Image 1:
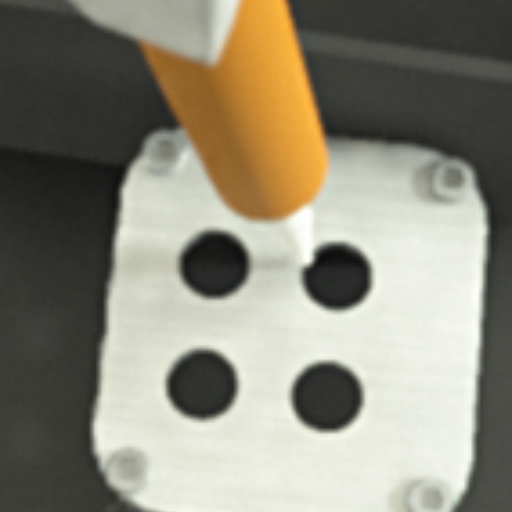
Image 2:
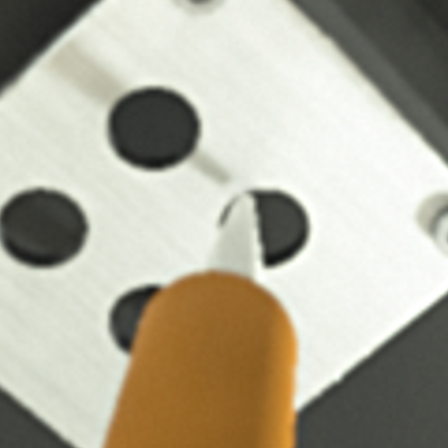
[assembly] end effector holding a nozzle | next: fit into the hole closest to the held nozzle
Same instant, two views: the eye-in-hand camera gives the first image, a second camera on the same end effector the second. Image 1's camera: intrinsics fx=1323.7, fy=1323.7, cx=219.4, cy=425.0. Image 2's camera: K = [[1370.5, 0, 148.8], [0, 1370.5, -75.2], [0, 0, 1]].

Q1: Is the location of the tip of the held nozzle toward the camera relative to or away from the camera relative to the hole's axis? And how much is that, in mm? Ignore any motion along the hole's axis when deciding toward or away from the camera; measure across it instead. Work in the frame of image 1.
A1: away, 0.5 mm
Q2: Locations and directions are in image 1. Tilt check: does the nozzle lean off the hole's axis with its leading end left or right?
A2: right
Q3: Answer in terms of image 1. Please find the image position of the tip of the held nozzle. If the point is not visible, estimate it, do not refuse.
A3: [304, 258]
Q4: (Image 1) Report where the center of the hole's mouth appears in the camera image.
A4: [337, 276]
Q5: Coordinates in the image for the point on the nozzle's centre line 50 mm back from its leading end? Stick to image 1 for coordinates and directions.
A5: [242, 98]
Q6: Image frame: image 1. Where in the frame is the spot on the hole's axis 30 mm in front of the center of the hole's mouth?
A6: [363, 201]
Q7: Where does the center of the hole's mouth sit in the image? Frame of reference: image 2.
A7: [264, 228]
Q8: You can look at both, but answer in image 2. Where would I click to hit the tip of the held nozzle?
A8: [245, 201]
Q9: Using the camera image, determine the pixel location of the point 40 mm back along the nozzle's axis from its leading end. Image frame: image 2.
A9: [209, 391]
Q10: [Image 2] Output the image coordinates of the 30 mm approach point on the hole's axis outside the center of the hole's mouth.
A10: [291, 411]
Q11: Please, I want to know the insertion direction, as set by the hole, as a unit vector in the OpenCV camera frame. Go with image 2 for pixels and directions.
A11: [0.00, -0.33, 0.94]
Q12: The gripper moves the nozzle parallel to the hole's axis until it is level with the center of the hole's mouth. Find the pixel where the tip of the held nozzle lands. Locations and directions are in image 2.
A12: [243, 193]
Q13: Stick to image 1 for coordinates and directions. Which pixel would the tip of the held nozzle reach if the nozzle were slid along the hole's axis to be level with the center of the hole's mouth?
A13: [303, 262]
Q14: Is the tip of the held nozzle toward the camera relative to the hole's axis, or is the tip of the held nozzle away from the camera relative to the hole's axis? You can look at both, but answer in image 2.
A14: toward
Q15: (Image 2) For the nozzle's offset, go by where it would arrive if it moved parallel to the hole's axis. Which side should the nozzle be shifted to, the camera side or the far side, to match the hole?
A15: The far side, 4.7 mm.
